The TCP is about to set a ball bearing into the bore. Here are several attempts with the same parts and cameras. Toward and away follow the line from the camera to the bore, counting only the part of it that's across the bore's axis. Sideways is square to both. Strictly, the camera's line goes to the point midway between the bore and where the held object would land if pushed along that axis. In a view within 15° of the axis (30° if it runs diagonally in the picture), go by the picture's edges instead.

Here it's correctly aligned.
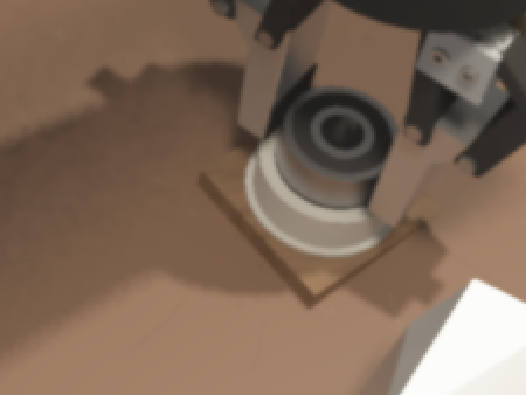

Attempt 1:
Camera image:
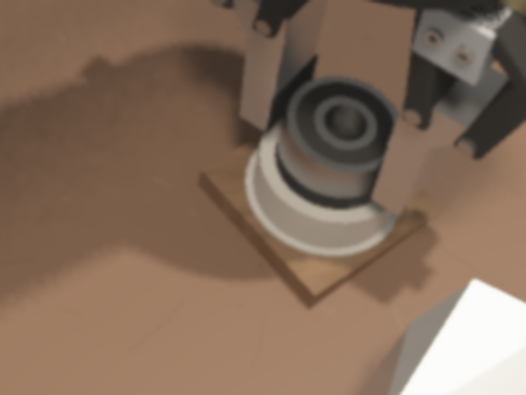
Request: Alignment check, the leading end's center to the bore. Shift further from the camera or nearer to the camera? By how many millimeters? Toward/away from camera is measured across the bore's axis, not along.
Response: nearer, 2.2 mm

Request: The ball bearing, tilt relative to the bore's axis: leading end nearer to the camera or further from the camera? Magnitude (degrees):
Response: further, 1°
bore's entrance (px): (332,161)
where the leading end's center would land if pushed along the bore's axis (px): (332,154)

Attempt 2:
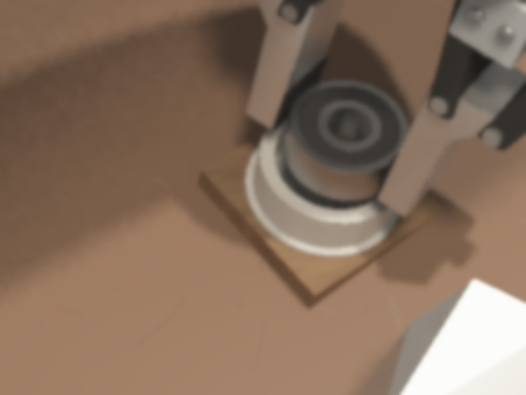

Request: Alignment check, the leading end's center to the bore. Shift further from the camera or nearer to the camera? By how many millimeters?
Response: nearer, 0.9 mm

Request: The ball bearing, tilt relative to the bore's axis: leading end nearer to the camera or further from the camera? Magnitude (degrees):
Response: nearer, 1°
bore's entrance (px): (332,161)
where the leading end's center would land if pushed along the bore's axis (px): (339,160)

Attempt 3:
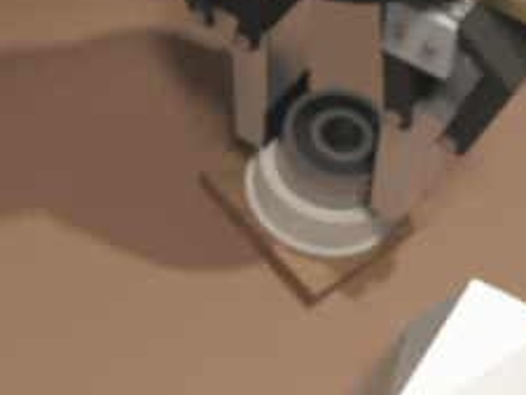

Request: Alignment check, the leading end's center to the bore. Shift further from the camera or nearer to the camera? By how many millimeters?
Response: 0.0 mm

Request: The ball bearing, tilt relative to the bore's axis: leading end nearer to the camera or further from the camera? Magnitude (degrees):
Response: further, 1°
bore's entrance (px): (332,161)
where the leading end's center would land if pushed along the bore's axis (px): (332,161)

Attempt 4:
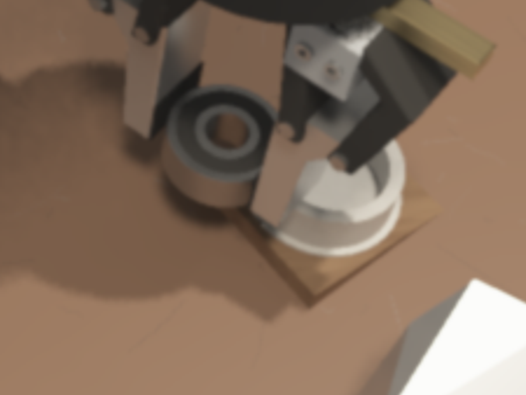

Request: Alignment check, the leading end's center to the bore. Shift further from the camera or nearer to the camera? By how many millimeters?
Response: further, 10.7 mm

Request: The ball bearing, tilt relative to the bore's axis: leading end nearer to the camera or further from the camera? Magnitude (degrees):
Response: further, 1°
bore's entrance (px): (332,161)
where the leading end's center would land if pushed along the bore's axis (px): (219,160)

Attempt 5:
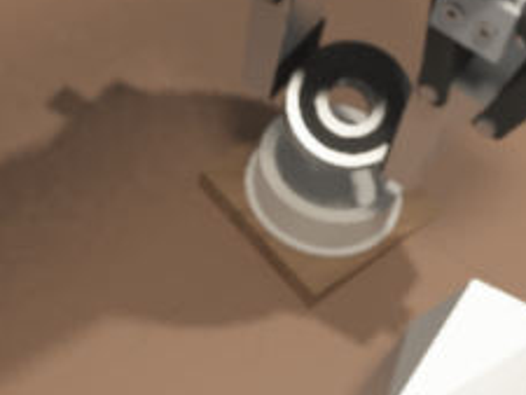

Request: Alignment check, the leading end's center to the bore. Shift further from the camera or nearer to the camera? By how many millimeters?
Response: further, 4.1 mm

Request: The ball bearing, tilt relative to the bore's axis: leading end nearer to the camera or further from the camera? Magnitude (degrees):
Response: further, 28°
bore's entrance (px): (332,161)
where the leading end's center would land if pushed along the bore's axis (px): (324,170)

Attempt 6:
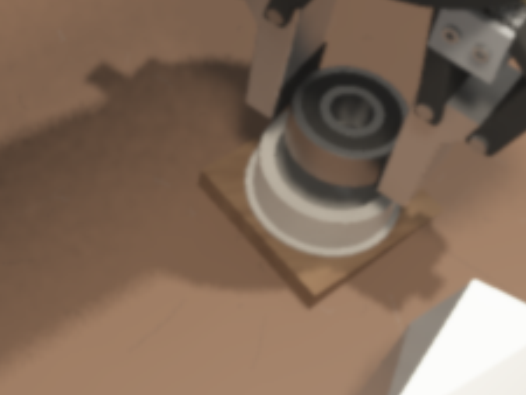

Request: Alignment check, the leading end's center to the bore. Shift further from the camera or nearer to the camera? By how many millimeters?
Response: nearer, 2.2 mm

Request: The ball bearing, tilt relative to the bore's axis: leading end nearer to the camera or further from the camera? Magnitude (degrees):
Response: nearer, 2°
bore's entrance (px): (332,161)
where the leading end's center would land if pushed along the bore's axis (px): (337,156)

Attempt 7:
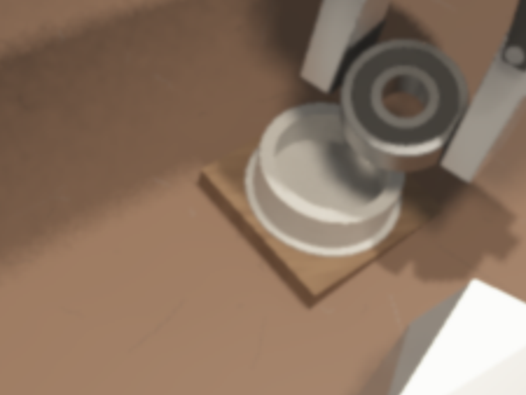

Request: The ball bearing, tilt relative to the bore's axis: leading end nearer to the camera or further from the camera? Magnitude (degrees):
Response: further, 19°
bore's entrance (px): (332,161)
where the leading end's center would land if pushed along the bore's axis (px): (380,167)
